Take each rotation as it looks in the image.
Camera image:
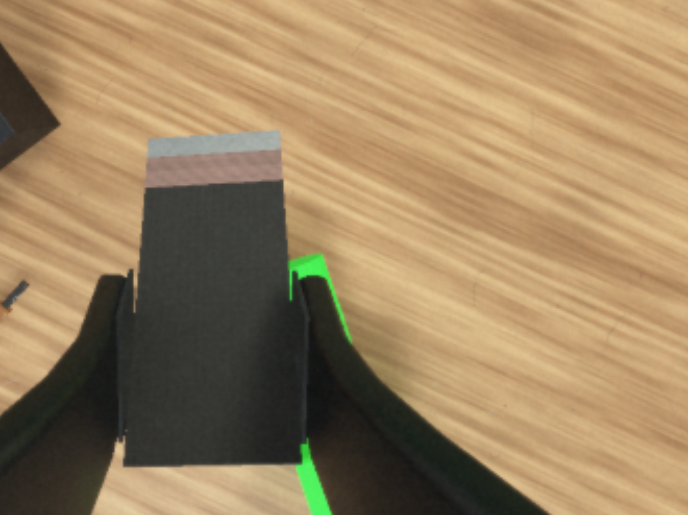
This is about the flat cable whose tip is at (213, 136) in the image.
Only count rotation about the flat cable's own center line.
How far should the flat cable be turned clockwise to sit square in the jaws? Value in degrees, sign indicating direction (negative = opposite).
7
